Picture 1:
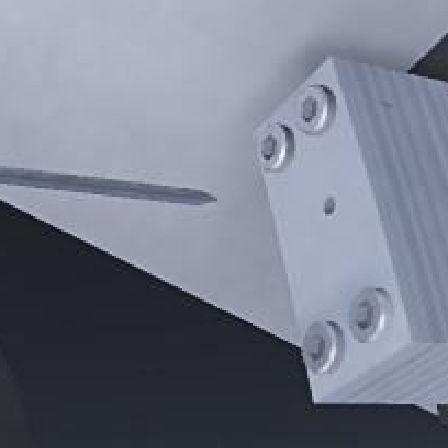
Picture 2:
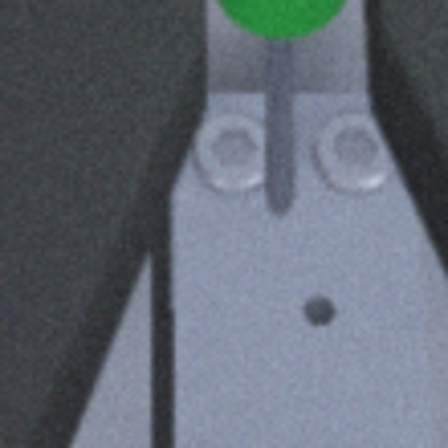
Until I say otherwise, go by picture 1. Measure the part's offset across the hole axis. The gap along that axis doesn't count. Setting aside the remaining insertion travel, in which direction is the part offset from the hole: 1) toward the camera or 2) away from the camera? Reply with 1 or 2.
2
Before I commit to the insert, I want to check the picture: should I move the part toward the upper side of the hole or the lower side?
Move it toward the upper side in the picture.
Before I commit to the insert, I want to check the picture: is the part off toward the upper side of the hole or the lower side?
It's off toward the lower side in the picture.
